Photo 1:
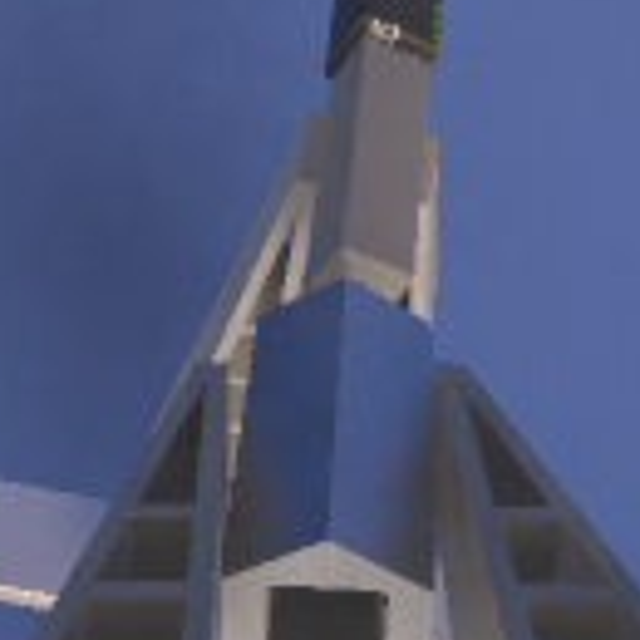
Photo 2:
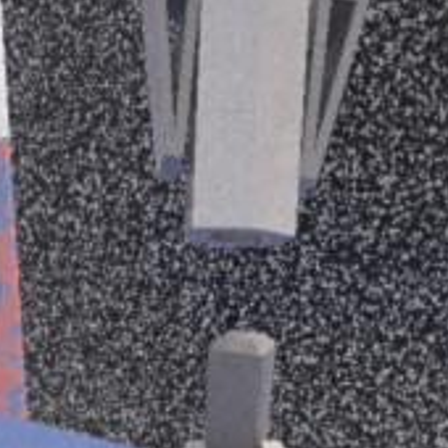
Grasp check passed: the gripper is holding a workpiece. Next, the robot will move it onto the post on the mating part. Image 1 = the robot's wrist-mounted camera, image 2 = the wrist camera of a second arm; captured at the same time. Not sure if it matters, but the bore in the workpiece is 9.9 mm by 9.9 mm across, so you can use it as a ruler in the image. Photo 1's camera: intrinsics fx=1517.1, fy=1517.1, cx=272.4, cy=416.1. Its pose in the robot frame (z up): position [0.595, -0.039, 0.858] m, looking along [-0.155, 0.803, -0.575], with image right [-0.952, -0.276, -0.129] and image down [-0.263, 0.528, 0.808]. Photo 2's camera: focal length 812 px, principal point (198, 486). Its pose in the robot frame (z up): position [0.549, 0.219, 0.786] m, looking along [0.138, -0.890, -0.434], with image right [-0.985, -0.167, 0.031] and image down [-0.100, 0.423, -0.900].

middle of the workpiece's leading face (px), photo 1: (342, 358)
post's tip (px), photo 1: (357, 299)
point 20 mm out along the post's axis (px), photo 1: (342, 444)
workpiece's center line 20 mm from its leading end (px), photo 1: (334, 486)
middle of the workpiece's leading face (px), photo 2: (238, 238)
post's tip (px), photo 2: (243, 335)
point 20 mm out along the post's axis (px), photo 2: (252, 209)
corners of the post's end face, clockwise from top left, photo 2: (214, 337), (227, 328), (271, 333), (259, 342)
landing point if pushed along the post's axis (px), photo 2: (232, 325)
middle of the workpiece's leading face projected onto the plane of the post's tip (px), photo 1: (354, 252)
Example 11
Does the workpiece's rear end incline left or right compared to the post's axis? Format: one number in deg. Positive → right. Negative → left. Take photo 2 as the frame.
-1
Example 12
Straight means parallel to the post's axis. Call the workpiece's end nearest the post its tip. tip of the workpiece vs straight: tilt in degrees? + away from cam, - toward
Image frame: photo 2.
-15°
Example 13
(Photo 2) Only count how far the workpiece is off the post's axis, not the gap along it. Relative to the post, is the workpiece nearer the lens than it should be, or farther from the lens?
Farther
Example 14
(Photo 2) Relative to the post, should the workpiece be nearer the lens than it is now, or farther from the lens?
Nearer
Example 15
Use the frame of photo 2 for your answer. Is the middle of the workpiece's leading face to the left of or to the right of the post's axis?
left
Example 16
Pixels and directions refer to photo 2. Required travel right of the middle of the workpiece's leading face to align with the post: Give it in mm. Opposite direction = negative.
1.9
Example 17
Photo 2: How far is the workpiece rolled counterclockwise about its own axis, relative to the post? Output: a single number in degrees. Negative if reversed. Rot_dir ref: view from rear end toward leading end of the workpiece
27
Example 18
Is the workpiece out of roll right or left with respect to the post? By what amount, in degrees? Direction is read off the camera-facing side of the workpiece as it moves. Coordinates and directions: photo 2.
27° right
